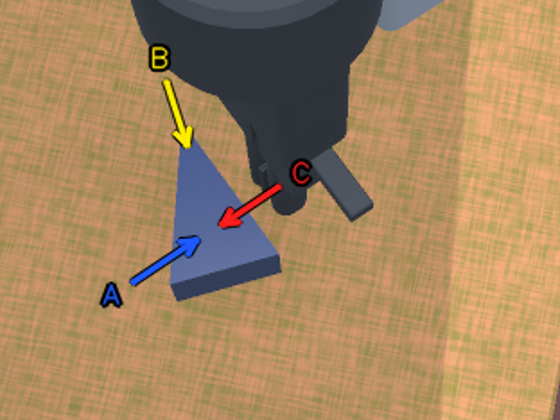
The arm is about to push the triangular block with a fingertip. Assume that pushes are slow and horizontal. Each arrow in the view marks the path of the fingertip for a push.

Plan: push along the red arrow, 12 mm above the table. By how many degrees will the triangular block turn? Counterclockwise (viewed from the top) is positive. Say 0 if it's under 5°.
0
